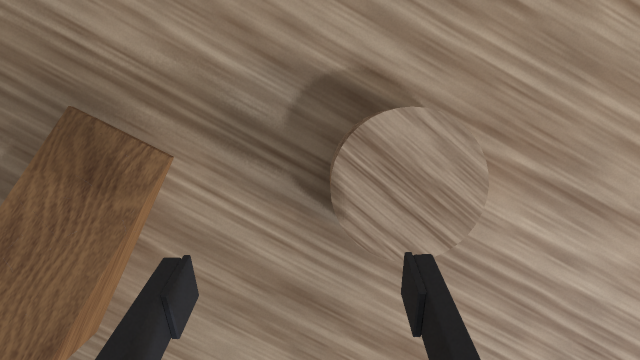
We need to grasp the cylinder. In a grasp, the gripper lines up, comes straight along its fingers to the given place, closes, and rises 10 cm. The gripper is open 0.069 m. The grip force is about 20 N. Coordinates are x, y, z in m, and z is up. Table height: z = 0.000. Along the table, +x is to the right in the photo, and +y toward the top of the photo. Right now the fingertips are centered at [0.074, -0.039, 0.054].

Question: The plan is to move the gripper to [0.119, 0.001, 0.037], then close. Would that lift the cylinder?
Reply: No.
